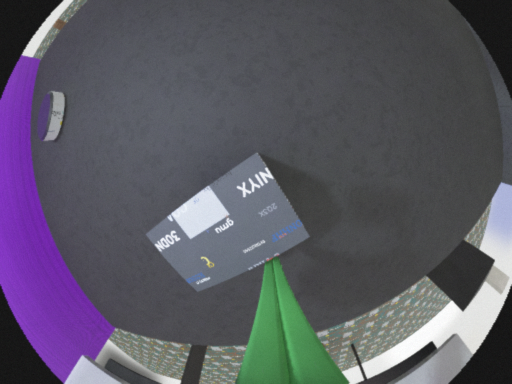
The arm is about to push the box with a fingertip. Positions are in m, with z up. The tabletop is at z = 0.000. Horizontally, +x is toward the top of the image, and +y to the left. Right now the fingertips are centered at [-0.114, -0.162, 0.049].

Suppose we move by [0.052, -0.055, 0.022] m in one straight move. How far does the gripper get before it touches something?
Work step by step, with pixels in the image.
Path of the gripper's tip: [271, 259] to [376, 195]
Height above the table: 0.049 m to 0.071 m
Nothing is in the way.
Answer: All the way

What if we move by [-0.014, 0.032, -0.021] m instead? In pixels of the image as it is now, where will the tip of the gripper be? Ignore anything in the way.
[231, 258]

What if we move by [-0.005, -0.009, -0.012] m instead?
[281, 255]

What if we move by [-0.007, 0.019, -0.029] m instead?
[247, 246]

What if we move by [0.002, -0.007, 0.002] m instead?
[282, 259]

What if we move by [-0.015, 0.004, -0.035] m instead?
[264, 250]

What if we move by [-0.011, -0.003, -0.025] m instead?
[273, 252]

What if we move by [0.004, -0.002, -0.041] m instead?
[271, 229]
